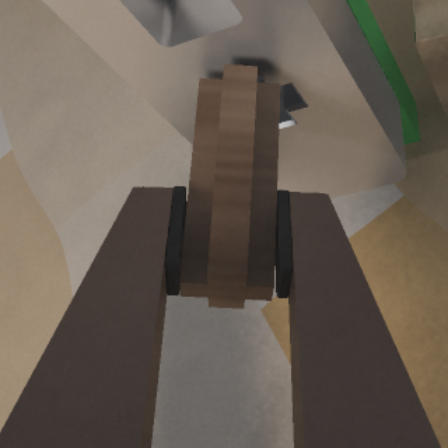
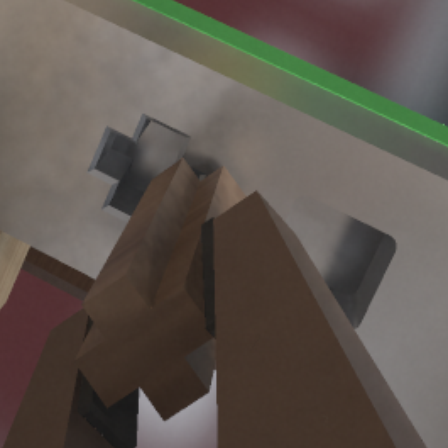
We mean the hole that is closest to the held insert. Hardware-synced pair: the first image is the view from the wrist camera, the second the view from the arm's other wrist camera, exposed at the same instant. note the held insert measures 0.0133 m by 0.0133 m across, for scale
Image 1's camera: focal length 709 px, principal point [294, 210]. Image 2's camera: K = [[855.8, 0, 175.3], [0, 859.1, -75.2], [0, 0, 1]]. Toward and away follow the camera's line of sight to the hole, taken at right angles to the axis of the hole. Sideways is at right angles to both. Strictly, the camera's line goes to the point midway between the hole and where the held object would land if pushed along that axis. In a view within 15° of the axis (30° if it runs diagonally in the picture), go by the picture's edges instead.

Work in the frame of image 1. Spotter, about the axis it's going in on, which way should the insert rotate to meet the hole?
Counterclockwise
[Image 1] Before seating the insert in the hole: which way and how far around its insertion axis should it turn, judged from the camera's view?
counterclockwise 29.5°
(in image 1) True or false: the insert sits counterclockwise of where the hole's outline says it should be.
False.
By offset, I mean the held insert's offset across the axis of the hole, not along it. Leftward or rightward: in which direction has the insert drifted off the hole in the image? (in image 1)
Leftward
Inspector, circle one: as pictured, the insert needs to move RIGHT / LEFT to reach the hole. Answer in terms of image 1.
Right
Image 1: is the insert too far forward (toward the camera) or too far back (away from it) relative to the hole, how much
too far forward, 7 mm
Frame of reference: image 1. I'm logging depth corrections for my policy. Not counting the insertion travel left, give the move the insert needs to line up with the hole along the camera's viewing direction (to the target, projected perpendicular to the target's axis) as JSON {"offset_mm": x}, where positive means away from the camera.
{"offset_mm": 7}
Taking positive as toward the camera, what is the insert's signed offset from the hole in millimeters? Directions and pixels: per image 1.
+7 mm
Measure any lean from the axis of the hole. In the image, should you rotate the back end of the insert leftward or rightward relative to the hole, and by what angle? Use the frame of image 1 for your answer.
Rightward, 1.8°
